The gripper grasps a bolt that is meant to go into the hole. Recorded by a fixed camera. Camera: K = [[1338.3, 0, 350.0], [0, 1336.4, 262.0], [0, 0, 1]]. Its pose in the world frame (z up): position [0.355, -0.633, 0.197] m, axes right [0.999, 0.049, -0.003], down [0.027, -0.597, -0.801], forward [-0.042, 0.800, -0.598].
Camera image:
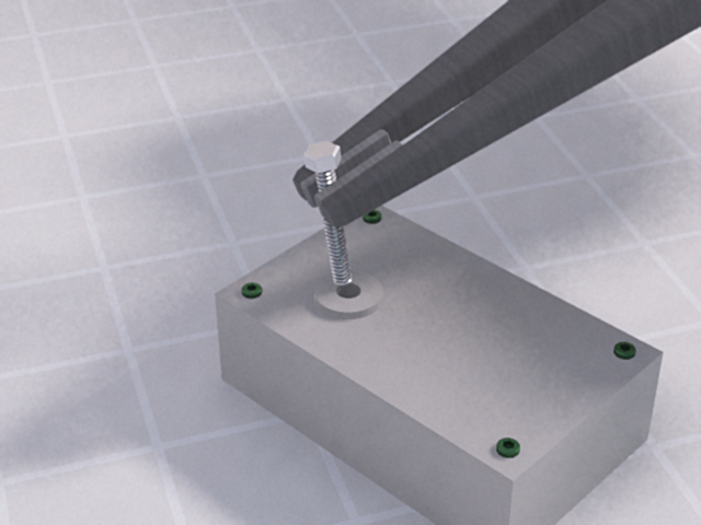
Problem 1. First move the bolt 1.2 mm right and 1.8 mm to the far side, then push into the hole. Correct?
Not yet. That move goes the wrong way. Swing the bolt's upper end 7 degrees right, pivoting on its lower end. Move the bolt 1.2 mm right and 1.8 mm to the near side. Then guide it straight in.
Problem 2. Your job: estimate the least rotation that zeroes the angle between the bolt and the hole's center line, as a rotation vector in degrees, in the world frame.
[-1, 7, 0]
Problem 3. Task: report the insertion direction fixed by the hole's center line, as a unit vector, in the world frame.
[0.00, 0.00, -1.00]
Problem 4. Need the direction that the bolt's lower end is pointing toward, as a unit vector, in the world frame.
[0.12, 0.02, -0.99]
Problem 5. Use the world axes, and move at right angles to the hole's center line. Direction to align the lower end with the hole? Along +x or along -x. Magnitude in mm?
1.3 mm +x
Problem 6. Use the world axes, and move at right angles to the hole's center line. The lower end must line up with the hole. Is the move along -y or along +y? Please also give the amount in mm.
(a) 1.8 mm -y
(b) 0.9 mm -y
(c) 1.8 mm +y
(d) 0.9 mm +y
a
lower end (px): [342, 280]
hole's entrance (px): [348, 290]
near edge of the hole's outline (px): [348, 298]
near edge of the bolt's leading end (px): [342, 285]
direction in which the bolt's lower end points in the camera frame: [0.12, 0.79, 0.60]
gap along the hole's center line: 1.4 mm
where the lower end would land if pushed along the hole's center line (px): [342, 285]
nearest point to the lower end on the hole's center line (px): [348, 285]
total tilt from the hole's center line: 7 degrees
